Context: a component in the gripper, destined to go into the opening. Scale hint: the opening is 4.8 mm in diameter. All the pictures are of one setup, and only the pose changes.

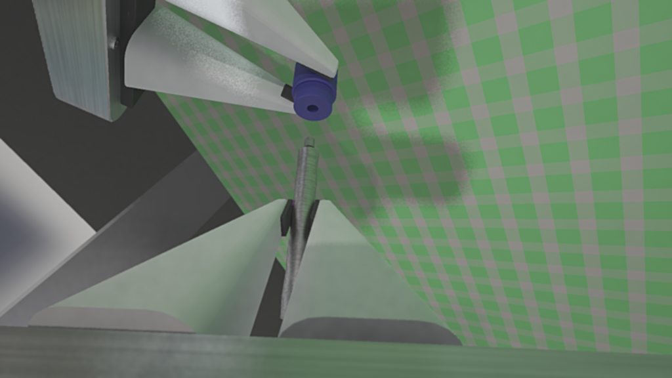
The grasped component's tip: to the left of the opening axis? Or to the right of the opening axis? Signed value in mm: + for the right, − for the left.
0.0

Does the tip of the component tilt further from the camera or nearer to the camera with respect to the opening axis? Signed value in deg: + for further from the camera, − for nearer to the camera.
0.0

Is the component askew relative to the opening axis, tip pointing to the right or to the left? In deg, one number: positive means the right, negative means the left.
0.0
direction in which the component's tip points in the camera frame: [0.05, -0.87, 0.49]

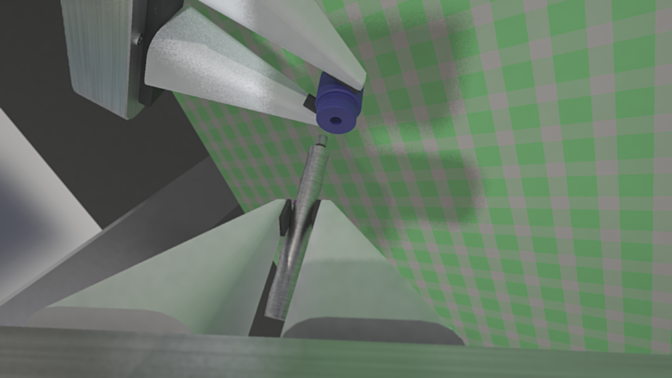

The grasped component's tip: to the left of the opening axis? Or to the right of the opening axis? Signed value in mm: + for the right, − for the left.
-4.1

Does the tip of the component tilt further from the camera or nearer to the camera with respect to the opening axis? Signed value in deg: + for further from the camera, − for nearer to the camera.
-8.7

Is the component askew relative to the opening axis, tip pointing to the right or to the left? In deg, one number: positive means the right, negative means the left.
4.0
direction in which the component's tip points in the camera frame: [0.21, -0.90, 0.39]

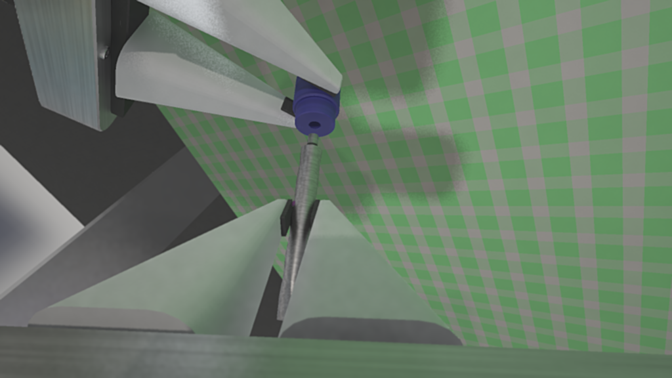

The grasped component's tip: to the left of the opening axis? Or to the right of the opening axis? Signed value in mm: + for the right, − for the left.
-0.2

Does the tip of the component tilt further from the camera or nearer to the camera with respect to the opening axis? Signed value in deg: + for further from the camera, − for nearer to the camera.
-5.6

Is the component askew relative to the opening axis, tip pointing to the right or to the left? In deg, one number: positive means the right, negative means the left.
2.2
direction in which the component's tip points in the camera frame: [0.09, -0.92, 0.39]

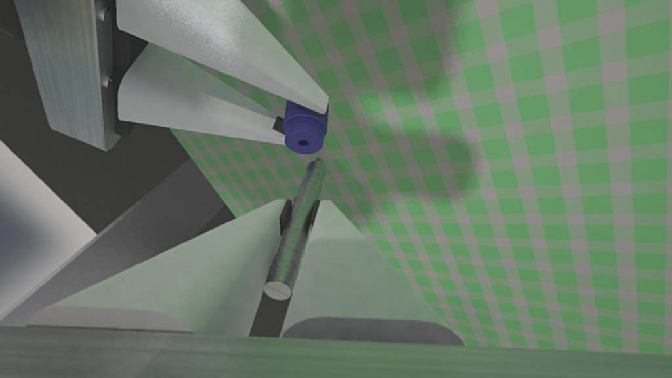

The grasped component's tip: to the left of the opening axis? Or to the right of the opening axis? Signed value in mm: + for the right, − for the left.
7.2

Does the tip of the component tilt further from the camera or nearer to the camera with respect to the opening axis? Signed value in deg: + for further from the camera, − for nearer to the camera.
23.8

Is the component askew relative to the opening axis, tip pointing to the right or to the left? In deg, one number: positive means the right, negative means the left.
7.9
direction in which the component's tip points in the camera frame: [0.14, -0.59, 0.80]
